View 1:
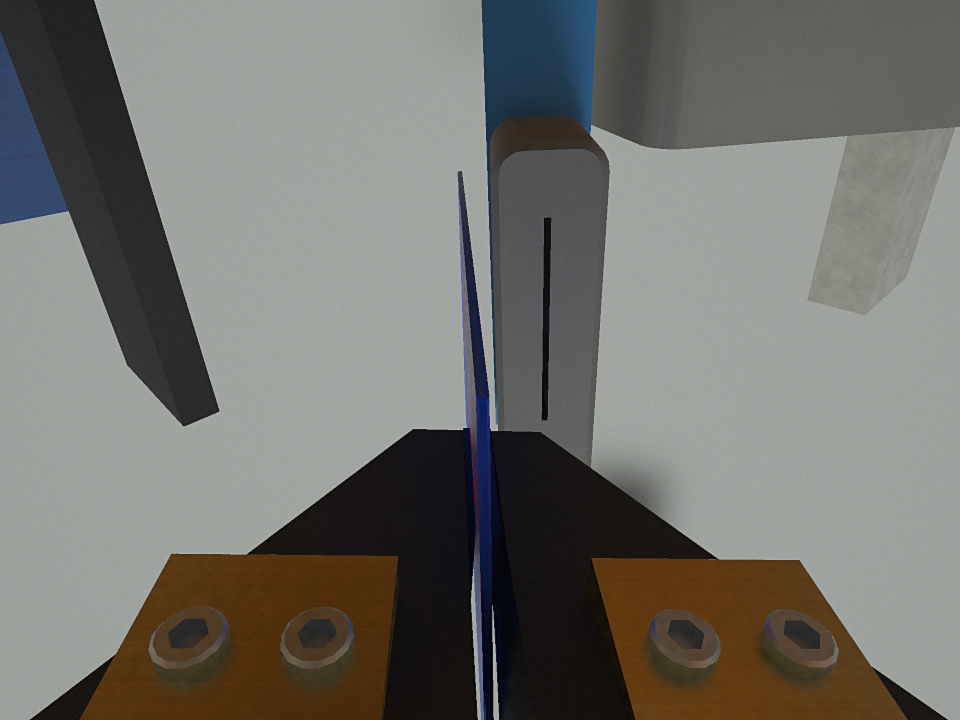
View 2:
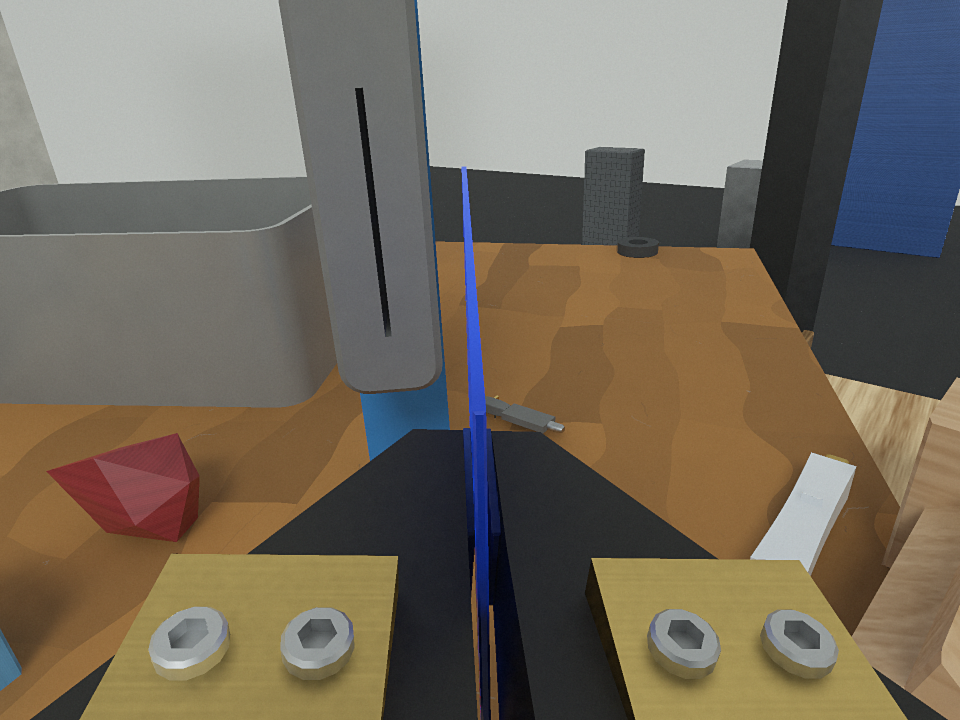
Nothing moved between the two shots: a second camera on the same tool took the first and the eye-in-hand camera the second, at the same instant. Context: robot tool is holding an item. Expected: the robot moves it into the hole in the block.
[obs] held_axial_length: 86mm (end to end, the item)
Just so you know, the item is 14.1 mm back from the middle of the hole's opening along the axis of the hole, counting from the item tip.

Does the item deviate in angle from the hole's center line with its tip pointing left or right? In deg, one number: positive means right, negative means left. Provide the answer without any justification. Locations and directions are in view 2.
3

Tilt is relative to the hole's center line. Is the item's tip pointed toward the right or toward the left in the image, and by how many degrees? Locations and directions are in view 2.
Toward the right, 3°
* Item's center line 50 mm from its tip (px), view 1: x=472, y=433
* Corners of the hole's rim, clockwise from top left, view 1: x=544, y=221, x=551, y=220, x=547, y=418, x=541, y=418
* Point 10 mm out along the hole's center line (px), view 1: x=549, y=347
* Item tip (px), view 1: x=464, y=302

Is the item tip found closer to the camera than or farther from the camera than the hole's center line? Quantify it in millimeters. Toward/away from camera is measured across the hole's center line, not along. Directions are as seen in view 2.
Farther, 12.7 mm

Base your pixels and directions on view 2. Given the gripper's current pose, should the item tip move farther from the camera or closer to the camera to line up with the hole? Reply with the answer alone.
Closer
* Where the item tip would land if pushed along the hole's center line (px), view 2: x=463, y=277

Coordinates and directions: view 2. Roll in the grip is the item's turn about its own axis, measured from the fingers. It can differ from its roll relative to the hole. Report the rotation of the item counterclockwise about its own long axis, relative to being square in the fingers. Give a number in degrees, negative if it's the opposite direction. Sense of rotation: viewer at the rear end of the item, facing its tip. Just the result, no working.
4
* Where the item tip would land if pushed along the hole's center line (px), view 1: x=466, y=277

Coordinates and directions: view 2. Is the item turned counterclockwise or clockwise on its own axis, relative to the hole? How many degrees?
Clockwise, 1 degree

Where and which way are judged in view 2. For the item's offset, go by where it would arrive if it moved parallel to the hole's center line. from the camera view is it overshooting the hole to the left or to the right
to the right

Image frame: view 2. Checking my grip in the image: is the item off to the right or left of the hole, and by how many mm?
Right, 19.6 mm

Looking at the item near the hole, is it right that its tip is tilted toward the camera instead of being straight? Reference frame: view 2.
Yes

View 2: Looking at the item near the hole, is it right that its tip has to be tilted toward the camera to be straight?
No
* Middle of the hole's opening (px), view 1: x=546, y=328
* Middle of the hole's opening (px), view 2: x=375, y=223
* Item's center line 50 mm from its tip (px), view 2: x=474, y=434
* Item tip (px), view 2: x=467, y=297
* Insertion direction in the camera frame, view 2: [-0.10, -0.43, 0.90]
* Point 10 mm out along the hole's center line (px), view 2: x=372, y=234

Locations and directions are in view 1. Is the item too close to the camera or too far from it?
Too close
